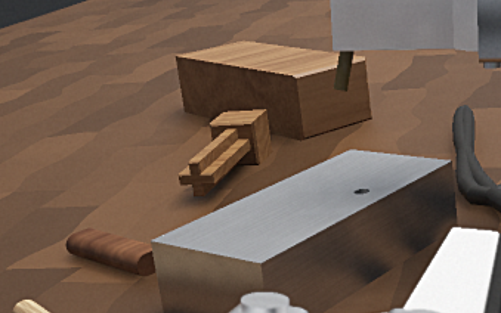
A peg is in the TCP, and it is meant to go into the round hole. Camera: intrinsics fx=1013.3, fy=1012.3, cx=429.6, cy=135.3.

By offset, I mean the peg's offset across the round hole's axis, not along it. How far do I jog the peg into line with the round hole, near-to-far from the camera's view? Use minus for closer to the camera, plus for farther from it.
-2 mm
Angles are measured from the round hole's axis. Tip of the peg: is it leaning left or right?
Left.
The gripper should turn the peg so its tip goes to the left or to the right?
So the tip goes to the right.
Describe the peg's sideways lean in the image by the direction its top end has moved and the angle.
Right, 16.3°
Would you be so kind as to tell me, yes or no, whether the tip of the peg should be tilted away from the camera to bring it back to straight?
Yes
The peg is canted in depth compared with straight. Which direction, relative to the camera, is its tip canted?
Toward the camera
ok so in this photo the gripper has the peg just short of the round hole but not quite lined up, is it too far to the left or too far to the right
too far to the left
